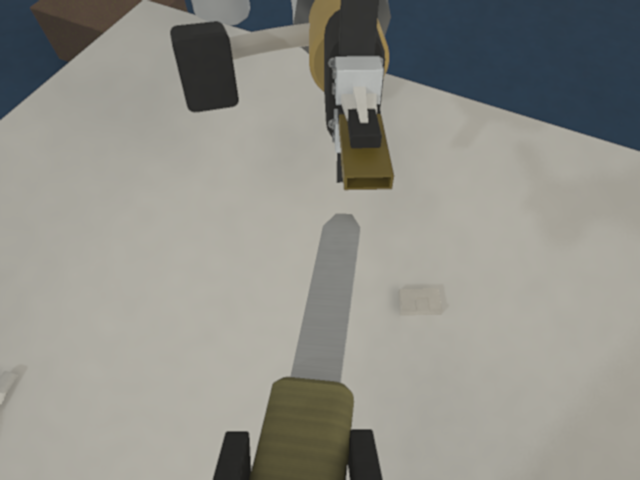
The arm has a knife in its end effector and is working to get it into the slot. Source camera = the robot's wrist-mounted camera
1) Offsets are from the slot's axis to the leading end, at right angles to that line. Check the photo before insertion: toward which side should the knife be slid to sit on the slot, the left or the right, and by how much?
The right, 11.4 mm

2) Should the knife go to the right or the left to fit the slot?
It should go to the right.

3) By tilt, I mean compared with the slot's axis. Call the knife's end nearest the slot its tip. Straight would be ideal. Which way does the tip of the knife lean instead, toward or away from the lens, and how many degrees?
Away from the lens, 3°

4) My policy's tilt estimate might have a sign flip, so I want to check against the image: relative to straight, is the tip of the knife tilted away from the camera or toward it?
The tip is tilted away from the camera.

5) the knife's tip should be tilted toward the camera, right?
yes

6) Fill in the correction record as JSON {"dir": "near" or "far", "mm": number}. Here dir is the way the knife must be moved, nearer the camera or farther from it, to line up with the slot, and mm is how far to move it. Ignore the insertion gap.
{"dir": "near", "mm": 6.1}

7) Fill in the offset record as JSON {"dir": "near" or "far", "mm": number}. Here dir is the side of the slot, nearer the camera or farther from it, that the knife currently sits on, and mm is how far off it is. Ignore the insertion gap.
{"dir": "far", "mm": 6.1}

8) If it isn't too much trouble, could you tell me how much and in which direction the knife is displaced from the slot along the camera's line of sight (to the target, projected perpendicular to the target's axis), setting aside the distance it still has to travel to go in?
6.1 mm away from the camera

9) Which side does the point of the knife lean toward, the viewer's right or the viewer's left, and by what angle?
The viewer's right, 10°

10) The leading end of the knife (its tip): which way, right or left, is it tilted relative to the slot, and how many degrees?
Right, 10°

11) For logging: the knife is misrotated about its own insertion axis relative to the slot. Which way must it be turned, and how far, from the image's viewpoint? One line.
clockwise 6 degrees

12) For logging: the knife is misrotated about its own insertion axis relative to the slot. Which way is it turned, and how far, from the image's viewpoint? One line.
counterclockwise 6 degrees

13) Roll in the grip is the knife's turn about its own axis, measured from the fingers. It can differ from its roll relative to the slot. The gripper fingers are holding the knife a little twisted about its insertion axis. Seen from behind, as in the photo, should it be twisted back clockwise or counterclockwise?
Clockwise
